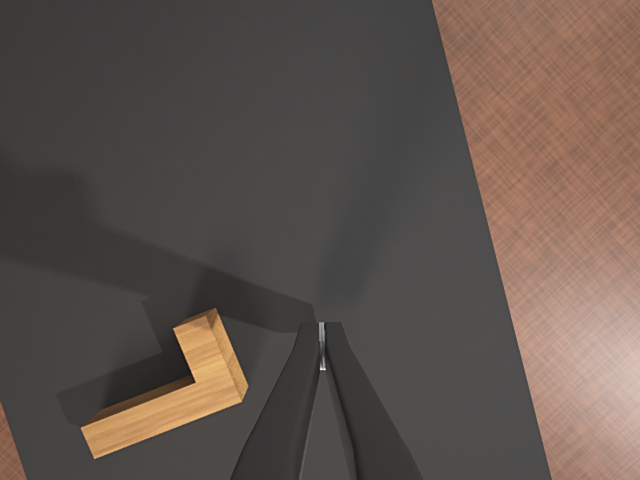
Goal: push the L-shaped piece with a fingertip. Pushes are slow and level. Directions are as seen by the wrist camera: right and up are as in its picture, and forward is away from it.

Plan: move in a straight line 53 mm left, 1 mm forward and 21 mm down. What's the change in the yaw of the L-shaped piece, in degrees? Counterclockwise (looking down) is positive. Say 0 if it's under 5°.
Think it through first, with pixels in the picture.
The push goes from (321, 335) to (207, 378).
In the picture, it goes mostly left.
The center of mass is at (178, 389).
The push's line passes through the center of mass.
Pushing left, through the center of mass, slides it with almost no turn.
Answer: 0

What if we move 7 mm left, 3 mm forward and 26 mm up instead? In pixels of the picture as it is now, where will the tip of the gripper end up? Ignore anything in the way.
(307, 278)

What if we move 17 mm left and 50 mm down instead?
(284, 443)
